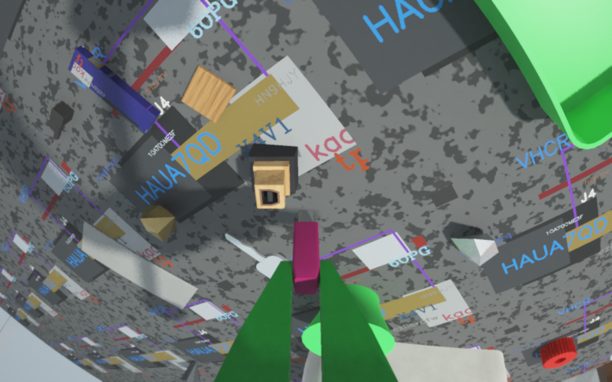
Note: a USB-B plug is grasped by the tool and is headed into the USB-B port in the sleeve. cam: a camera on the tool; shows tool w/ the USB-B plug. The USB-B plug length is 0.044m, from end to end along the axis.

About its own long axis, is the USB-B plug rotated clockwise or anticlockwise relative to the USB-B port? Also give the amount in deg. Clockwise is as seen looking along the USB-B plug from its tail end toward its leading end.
0°
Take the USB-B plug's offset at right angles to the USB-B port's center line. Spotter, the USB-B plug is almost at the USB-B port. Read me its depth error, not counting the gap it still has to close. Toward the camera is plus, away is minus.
-10.0 mm
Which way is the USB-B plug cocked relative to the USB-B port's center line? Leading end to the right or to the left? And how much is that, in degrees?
0°
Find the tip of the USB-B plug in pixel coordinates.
(305, 215)
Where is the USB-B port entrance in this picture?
(269, 197)
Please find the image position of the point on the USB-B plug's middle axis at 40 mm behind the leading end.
(305, 279)
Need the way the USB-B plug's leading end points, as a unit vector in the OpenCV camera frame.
[0.00, -0.62, 0.79]
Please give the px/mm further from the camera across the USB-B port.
1.6
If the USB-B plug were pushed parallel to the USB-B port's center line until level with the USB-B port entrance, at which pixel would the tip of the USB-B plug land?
(305, 215)
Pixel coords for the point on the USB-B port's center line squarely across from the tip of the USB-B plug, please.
(269, 197)
